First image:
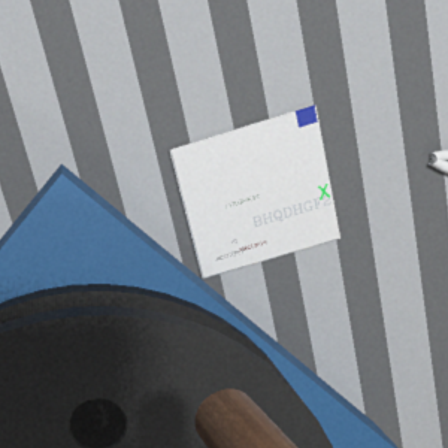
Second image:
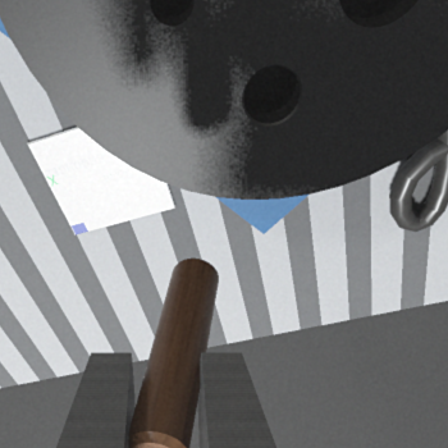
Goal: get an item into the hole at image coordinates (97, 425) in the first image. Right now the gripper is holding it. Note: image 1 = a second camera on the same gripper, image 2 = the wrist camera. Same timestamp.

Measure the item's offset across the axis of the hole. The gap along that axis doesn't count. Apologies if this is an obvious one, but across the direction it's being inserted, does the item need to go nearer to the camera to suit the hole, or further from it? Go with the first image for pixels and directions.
further
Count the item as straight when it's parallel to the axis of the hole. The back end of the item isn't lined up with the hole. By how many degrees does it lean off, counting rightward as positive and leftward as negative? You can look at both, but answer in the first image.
+9.3°
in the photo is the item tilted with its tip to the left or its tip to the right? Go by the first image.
left
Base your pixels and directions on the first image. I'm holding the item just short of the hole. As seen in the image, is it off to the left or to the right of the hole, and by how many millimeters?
To the right, 20.7 mm
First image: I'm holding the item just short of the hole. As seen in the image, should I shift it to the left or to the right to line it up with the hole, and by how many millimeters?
To the left, 20.7 mm
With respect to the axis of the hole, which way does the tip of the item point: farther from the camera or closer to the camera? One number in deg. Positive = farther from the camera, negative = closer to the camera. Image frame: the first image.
-4.0
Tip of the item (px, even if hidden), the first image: [221, 413]
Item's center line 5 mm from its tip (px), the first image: [236, 431]
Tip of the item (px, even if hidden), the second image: [196, 274]
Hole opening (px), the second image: [272, 96]
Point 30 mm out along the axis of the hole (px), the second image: [295, 172]
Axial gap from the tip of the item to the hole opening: 31.9 mm
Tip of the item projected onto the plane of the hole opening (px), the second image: [191, 185]
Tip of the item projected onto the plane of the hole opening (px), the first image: [181, 332]
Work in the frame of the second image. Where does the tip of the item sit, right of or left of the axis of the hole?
Left
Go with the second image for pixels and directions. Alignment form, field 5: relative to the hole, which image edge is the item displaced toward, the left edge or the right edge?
Left edge
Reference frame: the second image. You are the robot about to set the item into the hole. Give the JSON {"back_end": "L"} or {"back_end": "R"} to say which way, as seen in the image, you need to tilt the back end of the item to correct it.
{"back_end": "R"}
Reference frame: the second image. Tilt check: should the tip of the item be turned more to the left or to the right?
left
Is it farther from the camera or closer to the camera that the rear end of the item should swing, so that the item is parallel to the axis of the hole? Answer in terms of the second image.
Farther
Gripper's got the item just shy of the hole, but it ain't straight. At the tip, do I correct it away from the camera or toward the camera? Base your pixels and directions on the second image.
Toward
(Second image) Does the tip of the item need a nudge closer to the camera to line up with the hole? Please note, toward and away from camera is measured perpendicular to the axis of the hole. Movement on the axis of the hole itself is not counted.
Yes
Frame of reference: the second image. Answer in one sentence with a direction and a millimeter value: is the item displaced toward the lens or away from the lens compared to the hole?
It is displaced 15.9 mm away from the lens.
